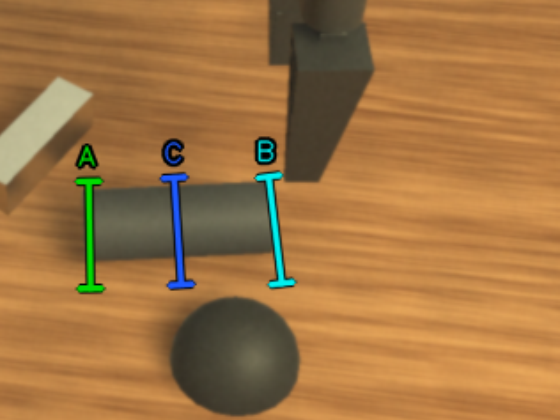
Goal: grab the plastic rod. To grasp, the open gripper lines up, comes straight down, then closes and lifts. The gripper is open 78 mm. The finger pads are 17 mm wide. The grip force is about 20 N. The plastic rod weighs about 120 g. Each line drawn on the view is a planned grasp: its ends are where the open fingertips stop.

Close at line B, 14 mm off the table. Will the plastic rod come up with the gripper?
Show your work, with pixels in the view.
Open fingertips: [268, 176] and [281, 283]
Way in: clear.
The fingers overlap it by 27 mm from their tips.
Width at the pads: 40 mm
Once gripped, the pads press on it head-on.
Weight: about 120 g
Center of mass: [177, 221], 51 mm horizontally from the middle of where it's gripped
The pads can hold that.
Answer: Yes
